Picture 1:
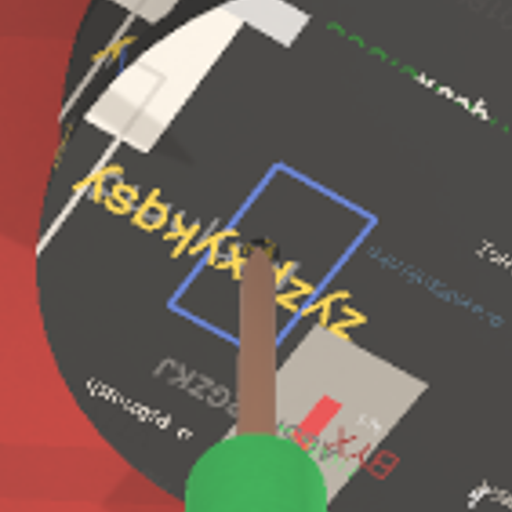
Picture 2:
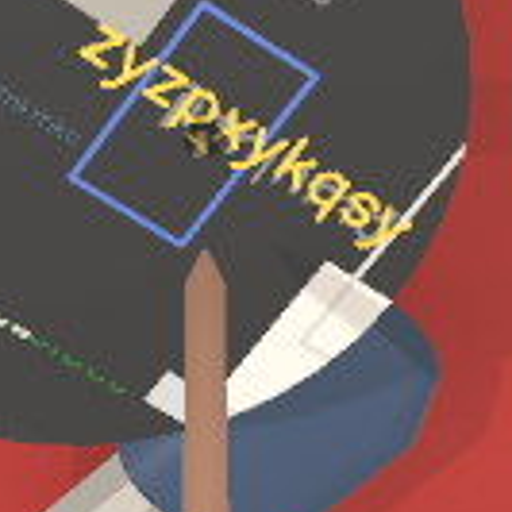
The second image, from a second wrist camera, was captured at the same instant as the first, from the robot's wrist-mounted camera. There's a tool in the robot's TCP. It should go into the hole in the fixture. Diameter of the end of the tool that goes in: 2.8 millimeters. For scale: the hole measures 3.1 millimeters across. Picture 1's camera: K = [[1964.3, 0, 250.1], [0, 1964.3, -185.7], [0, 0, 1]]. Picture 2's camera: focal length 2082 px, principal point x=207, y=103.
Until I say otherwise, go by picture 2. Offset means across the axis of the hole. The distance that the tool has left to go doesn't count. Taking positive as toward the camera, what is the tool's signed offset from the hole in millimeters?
-5.5 mm

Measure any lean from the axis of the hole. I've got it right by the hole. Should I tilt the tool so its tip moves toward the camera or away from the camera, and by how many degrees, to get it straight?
Tip away from the camera, 7.1°

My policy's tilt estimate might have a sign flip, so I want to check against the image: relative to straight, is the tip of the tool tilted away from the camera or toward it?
The tip is tilted toward the camera.
